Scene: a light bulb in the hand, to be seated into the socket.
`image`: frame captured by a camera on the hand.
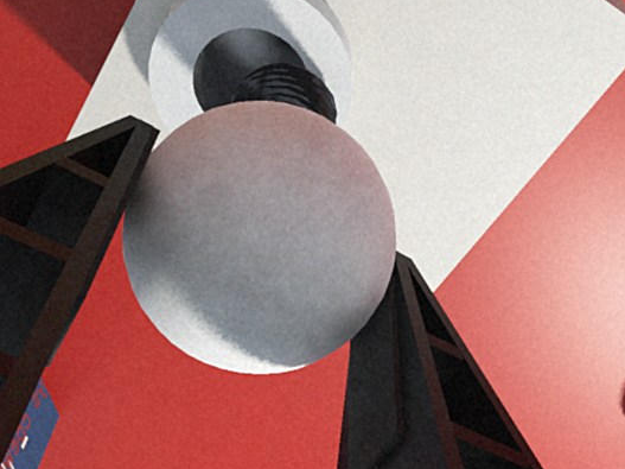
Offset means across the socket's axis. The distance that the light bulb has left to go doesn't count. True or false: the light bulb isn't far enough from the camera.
False
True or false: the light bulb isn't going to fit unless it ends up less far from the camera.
True
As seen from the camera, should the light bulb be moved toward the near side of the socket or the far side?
near
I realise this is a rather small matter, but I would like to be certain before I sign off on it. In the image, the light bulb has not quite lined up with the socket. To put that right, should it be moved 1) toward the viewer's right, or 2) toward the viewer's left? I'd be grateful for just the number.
2
